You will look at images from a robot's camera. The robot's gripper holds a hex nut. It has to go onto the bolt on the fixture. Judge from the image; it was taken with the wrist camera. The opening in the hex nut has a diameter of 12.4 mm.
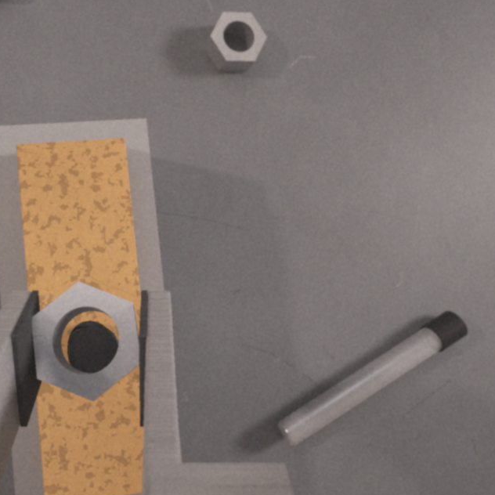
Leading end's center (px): x=91, y=341
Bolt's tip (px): x=94, y=353
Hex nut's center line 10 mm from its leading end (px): x=85, y=340
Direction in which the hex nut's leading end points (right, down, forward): [0.00, 0.22, 0.97]
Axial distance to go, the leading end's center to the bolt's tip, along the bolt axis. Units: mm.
Can't tell exactly from nearly end-on: probably 0 to 11 mm. A look from the side would help.
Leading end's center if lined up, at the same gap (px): x=96, y=357
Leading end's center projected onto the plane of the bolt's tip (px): x=90, y=338
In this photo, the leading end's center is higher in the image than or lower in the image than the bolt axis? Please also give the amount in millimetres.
3.1 mm higher
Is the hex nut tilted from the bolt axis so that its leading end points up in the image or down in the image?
Down
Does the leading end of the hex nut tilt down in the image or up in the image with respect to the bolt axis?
Down
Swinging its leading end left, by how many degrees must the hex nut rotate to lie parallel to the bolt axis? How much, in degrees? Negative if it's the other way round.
+8.8
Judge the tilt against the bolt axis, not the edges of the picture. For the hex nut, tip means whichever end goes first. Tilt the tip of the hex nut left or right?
Left
